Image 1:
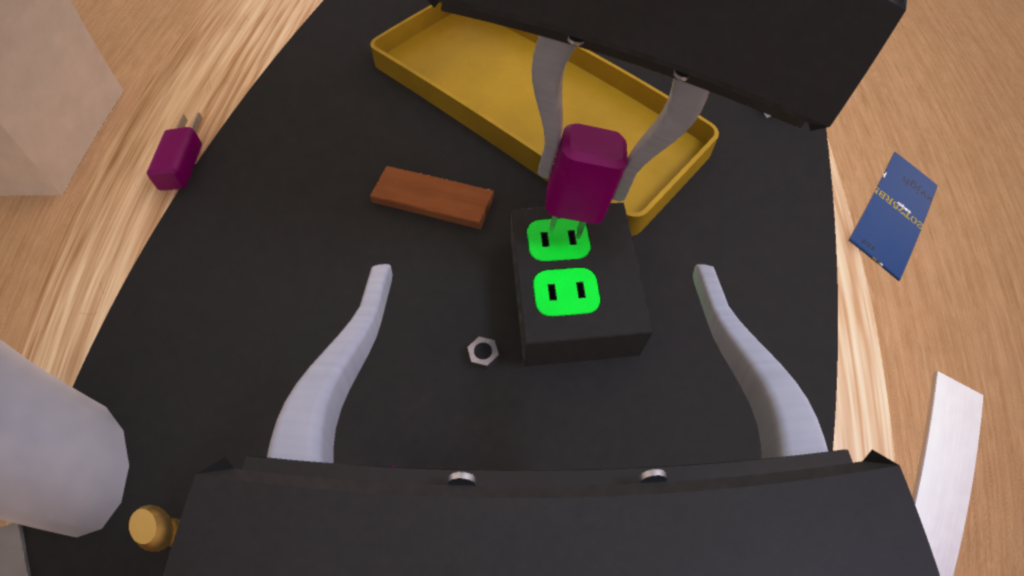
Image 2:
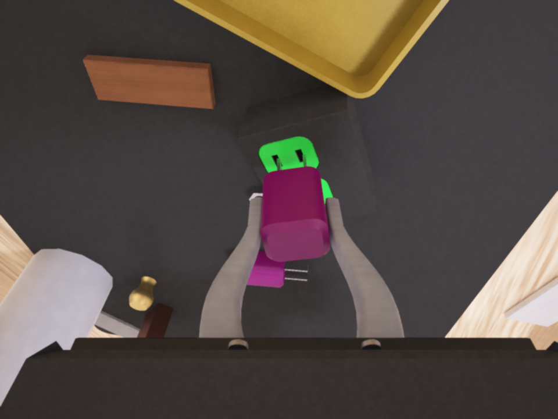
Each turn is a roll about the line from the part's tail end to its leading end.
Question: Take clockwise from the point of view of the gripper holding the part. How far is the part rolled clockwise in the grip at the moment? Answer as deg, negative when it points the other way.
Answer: -10
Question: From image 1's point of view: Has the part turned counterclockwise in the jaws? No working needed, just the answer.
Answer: yes
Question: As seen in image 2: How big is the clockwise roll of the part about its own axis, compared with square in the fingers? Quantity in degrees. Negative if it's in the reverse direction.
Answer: -10
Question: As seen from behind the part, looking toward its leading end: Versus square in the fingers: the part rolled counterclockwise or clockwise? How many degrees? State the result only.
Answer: 10° counterclockwise
